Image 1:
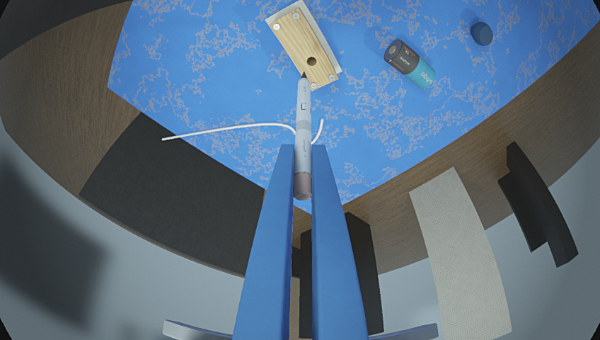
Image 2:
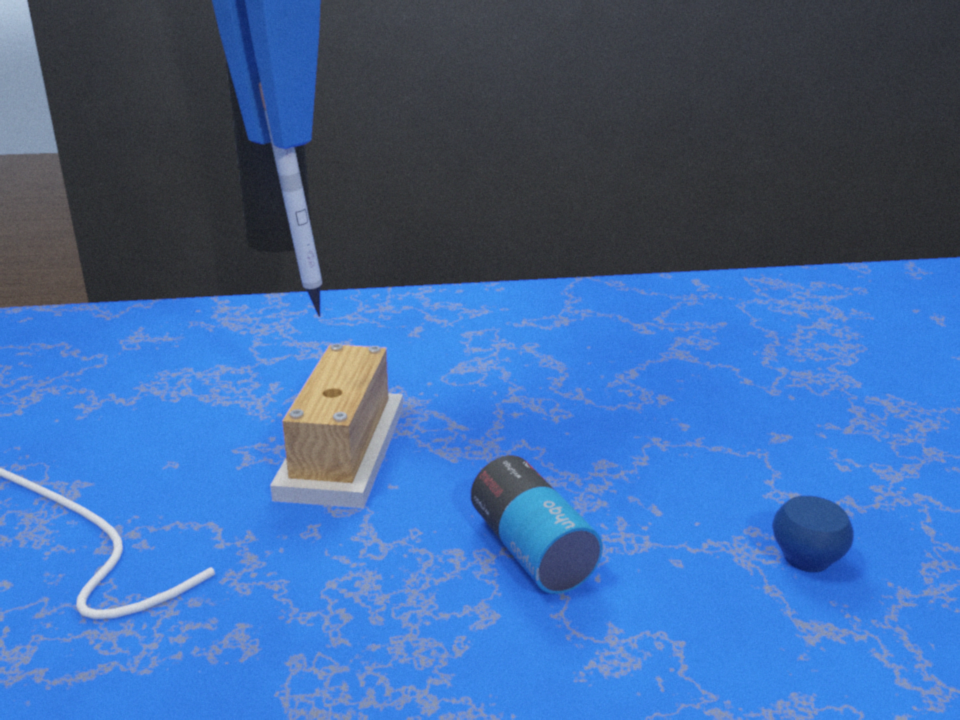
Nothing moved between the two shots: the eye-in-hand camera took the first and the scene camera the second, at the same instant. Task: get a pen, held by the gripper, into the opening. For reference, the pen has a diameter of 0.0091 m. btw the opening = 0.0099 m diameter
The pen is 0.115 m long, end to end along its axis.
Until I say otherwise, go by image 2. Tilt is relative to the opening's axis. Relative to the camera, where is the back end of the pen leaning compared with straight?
Toward the camera

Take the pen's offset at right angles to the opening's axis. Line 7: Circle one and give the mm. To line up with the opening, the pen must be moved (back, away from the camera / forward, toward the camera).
Forward, toward the camera, 7.0 mm

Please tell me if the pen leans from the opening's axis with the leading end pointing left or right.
Right
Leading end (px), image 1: [304, 71]
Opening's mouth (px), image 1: [311, 61]
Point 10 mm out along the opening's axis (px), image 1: [312, 64]
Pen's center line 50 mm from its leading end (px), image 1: [303, 108]
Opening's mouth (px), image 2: [332, 392]
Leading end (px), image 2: [319, 316]
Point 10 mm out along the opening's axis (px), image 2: [331, 374]
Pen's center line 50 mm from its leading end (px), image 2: [299, 222]
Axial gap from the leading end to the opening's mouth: 0.0386 m
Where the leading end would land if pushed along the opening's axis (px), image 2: [325, 386]
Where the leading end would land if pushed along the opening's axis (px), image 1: [304, 59]

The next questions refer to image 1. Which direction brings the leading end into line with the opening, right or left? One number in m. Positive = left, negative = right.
-0.0074

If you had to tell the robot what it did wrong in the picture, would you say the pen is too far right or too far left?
I'd say it's too far left.
